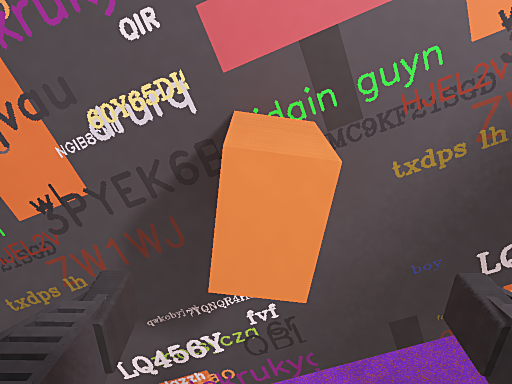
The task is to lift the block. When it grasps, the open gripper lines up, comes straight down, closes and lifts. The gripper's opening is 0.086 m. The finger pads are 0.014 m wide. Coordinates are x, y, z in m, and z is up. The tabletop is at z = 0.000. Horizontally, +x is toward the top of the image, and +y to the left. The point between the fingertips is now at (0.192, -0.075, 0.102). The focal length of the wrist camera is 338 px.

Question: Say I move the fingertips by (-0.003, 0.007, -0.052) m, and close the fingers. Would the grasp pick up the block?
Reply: Yes

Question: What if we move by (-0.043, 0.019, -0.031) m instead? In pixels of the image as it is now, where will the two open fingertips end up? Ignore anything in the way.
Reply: (129, 324) and (338, 326)

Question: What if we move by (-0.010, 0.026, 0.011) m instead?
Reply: (26, 354) and (359, 357)

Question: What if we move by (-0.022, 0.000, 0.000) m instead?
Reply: (146, 352) and (430, 354)

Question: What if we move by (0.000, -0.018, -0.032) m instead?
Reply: (214, 233) and (452, 235)

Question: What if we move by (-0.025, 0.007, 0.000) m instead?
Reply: (125, 358) and (406, 360)

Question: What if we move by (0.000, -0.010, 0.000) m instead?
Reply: (170, 294) and (482, 296)
